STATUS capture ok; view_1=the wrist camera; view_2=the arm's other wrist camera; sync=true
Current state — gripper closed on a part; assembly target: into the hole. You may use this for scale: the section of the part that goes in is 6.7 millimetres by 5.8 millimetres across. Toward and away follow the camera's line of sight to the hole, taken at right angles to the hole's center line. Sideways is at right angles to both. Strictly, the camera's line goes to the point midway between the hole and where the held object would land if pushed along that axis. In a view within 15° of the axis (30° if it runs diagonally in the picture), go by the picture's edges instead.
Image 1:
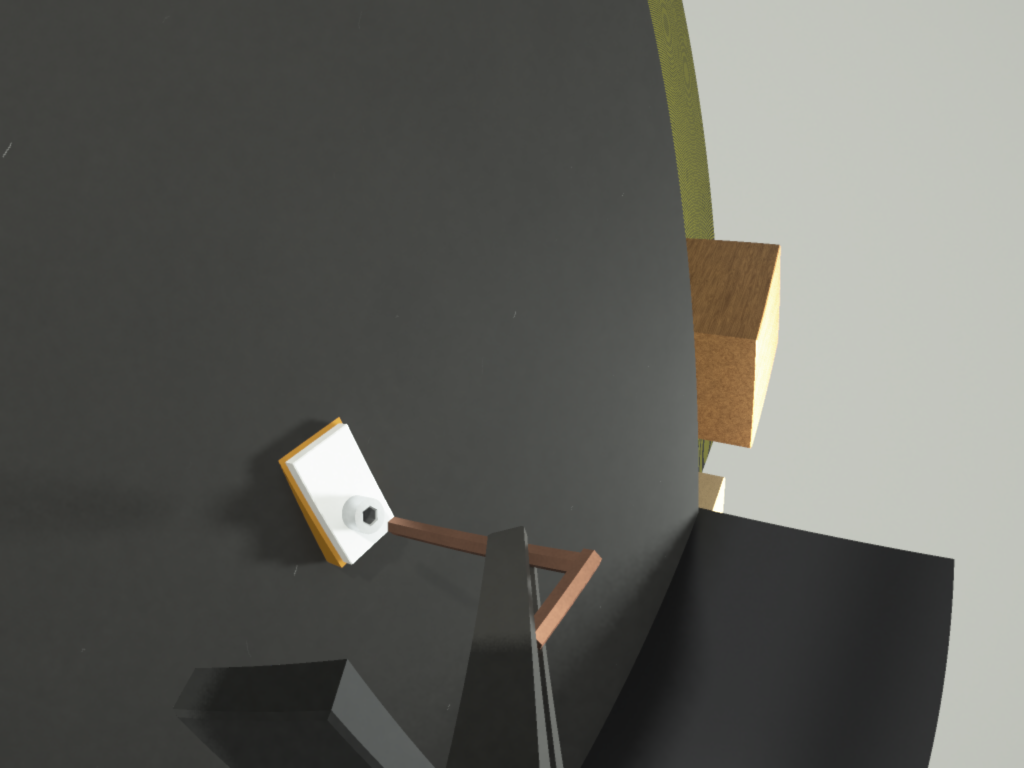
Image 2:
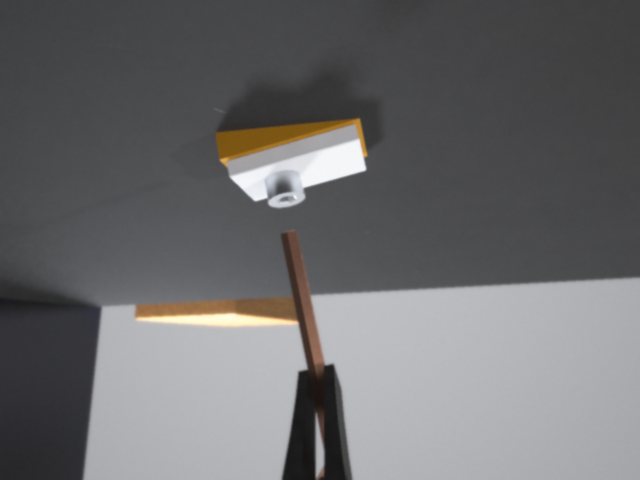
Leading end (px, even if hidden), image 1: [393, 525]
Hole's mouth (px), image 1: [370, 516]
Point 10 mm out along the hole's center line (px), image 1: [386, 520]
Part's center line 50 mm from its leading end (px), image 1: [498, 549]
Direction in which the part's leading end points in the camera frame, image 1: [-0.78, 0.04, 0.62]
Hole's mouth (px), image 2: [286, 199]
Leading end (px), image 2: [288, 233]
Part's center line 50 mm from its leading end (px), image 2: [316, 369]
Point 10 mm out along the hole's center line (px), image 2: [291, 224]
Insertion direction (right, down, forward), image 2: [-0.21, -0.94, 0.27]
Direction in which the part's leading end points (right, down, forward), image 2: [-0.21, -0.94, 0.27]
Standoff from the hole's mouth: 1.31 cm
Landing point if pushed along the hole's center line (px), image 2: [282, 200]
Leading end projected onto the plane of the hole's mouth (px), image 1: [371, 520]
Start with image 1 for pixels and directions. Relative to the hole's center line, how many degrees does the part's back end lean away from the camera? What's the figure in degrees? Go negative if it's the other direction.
0
